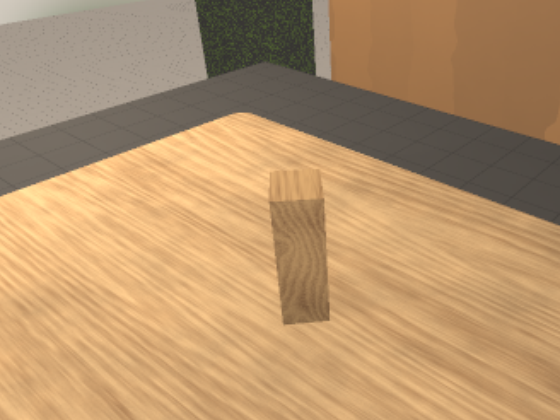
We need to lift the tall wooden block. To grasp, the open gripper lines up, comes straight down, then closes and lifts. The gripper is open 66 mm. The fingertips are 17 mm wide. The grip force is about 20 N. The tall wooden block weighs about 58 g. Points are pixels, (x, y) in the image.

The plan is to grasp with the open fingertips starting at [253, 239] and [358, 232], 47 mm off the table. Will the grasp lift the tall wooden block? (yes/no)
yes
